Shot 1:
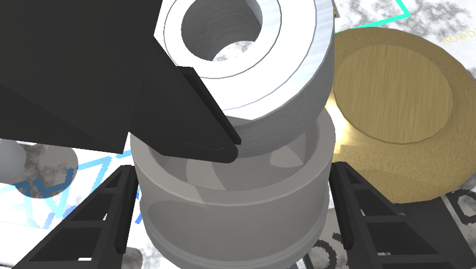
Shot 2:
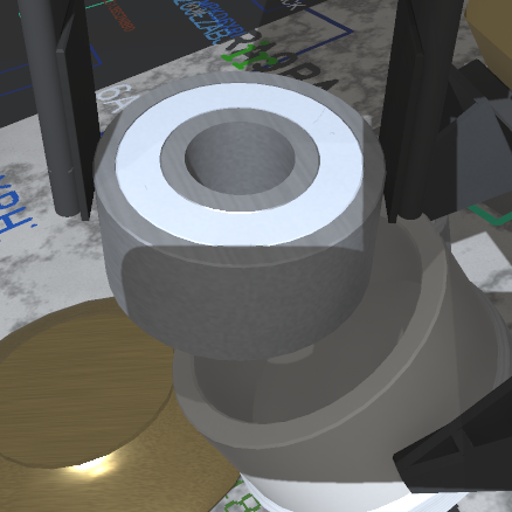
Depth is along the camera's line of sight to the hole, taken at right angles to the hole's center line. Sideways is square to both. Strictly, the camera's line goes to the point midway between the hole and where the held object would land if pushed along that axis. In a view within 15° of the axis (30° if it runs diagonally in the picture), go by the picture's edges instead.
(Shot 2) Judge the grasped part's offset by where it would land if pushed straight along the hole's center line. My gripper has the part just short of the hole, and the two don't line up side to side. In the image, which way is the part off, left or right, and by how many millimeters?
Left, 2 mm
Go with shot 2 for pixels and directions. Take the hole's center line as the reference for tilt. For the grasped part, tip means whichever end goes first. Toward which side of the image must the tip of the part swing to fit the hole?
Right
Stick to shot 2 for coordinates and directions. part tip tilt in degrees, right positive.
-26
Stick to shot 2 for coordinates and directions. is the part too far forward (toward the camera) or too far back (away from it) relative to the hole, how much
too far back, 3 mm
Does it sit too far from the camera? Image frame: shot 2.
Yes.
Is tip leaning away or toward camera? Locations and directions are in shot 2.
away
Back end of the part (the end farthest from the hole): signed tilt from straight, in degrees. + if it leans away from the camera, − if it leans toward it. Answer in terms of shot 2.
-20°
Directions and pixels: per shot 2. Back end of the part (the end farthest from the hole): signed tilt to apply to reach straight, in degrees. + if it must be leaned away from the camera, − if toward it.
20°
